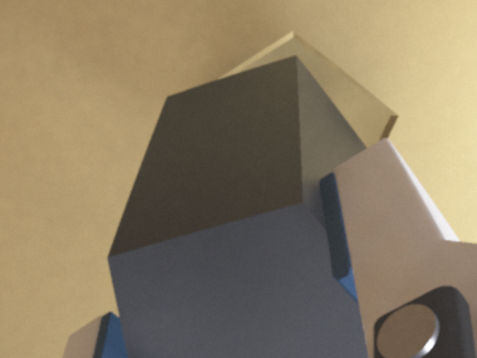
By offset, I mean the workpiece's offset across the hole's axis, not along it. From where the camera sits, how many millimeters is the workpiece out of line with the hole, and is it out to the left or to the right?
4 mm, to the left

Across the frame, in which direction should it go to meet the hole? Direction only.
right

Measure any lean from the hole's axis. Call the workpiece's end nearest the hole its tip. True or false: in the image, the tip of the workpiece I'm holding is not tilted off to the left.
False

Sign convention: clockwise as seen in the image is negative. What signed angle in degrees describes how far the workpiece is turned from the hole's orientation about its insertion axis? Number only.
-16

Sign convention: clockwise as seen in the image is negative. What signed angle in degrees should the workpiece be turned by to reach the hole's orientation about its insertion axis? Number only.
16

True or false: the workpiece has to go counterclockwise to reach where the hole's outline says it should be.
True.

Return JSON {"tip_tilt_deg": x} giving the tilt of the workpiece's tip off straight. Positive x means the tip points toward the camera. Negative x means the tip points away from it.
{"tip_tilt_deg": 2}

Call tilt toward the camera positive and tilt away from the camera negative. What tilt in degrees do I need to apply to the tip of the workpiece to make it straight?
-2°
